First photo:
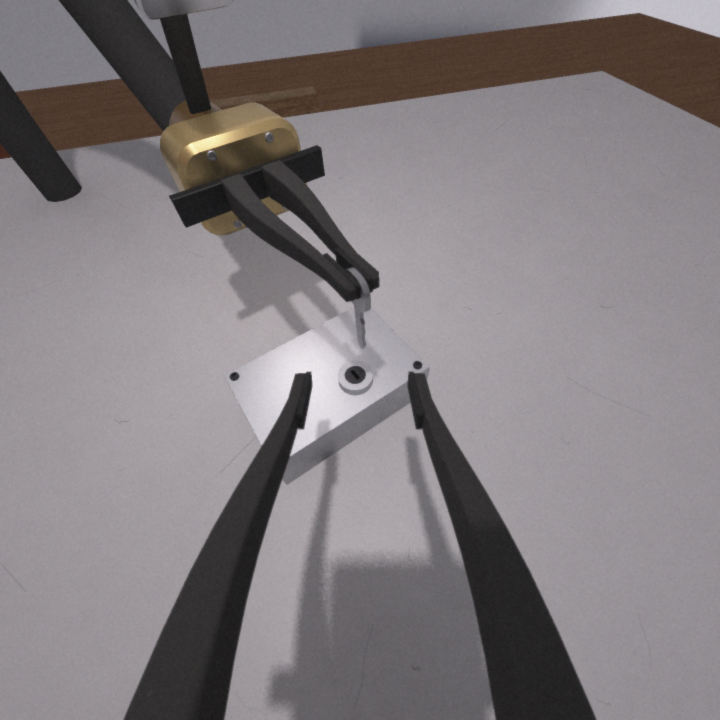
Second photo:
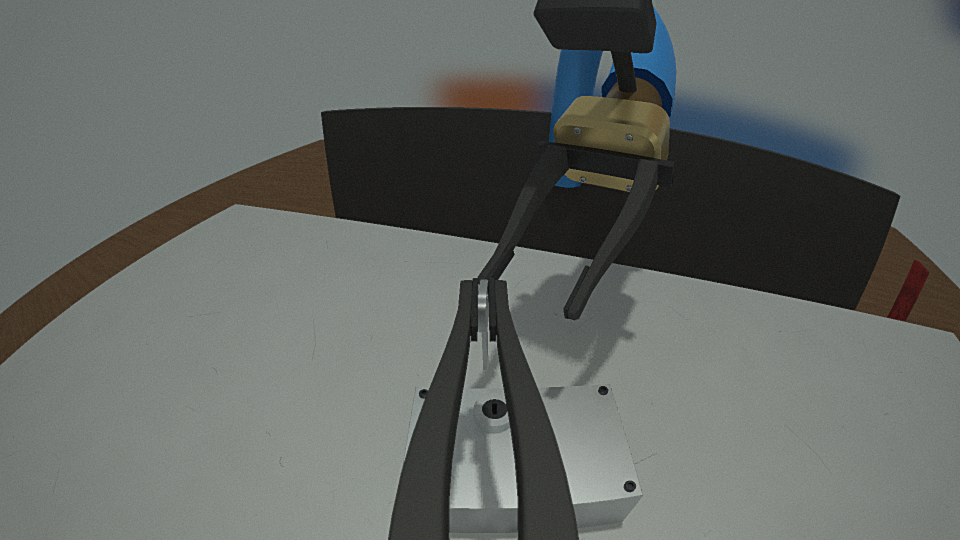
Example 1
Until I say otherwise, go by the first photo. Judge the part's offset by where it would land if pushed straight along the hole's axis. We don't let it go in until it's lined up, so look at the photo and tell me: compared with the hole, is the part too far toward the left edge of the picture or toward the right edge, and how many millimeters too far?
Toward the right edge, 5 mm
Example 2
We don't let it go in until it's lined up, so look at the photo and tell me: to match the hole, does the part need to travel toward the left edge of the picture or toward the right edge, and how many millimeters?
Toward the left edge, 5 mm
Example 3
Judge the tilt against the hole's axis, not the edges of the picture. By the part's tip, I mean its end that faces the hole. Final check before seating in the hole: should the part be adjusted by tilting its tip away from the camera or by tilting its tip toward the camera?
It should be adjusted by tilting its tip 5° away from the camera.
